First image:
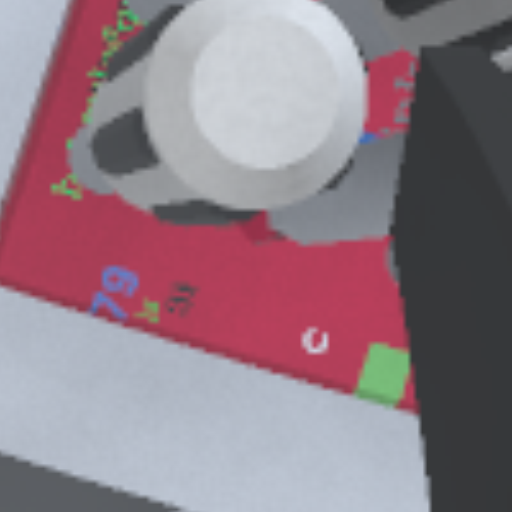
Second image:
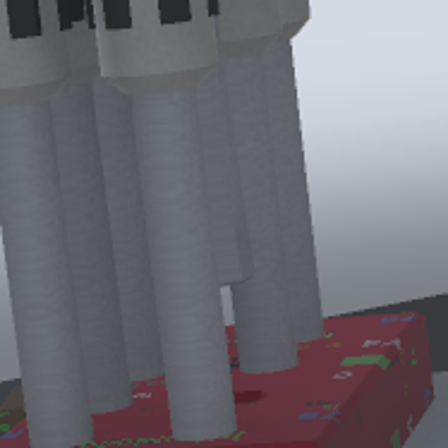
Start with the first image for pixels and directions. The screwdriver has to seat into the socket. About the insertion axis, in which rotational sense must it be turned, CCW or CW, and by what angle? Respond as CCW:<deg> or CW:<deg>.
CW:19

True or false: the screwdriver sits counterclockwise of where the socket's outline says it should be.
True.

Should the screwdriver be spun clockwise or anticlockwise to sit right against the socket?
clockwise
